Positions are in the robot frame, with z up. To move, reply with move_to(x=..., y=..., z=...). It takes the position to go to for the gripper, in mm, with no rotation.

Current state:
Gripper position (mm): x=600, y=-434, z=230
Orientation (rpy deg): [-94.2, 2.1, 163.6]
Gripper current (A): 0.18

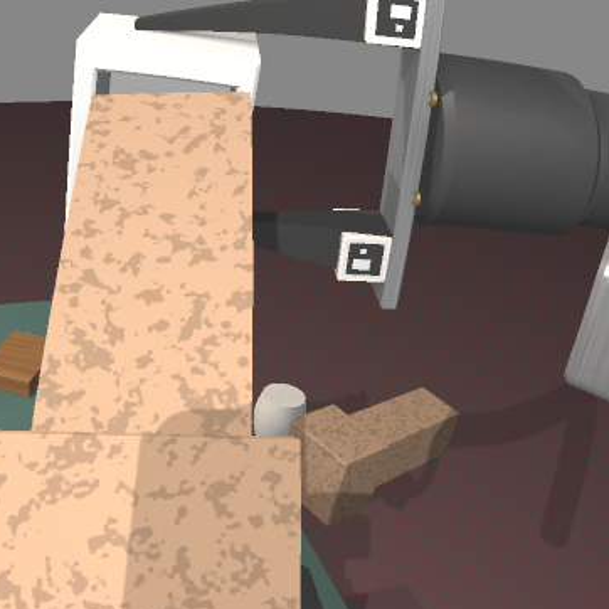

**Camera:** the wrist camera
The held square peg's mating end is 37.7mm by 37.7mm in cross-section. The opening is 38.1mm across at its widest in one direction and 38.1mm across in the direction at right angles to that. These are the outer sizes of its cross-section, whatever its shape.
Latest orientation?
[-94.2, 2.1, 163.6]
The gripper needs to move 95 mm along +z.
move_to(x=600, y=-434, z=325)
